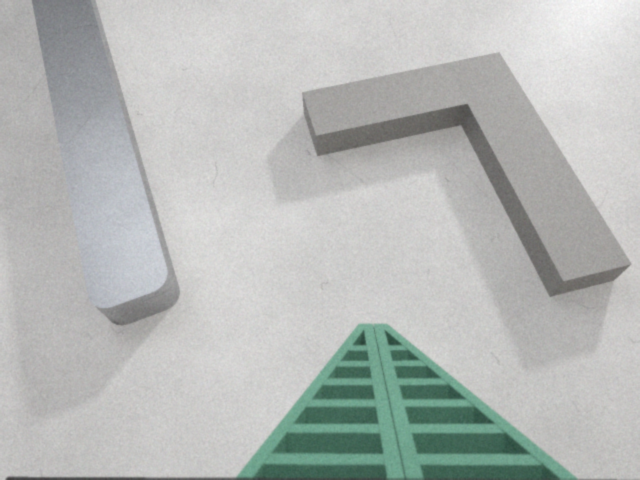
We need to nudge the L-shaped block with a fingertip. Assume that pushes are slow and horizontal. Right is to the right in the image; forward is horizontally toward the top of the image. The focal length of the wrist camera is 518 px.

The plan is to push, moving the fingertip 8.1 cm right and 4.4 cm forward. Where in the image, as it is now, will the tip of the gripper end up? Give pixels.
[634, 193]

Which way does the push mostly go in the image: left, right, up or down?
right

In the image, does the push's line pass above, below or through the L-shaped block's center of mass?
Below it

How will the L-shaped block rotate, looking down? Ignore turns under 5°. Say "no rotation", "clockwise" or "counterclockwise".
counterclockwise

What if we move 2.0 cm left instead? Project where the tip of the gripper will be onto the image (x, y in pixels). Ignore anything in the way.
[298, 337]

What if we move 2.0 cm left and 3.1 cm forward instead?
[299, 235]

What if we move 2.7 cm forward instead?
[369, 246]
